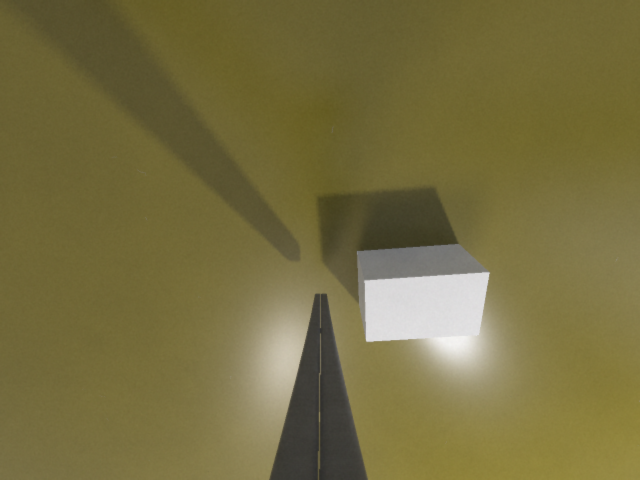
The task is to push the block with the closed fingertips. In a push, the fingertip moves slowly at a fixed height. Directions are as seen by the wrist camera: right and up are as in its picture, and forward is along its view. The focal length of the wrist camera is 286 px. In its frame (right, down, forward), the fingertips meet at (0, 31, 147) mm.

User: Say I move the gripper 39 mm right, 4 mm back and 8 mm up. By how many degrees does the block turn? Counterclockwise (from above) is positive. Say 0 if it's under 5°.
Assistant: -10

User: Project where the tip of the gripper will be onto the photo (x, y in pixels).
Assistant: (398, 285)

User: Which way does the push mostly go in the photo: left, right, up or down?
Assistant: right
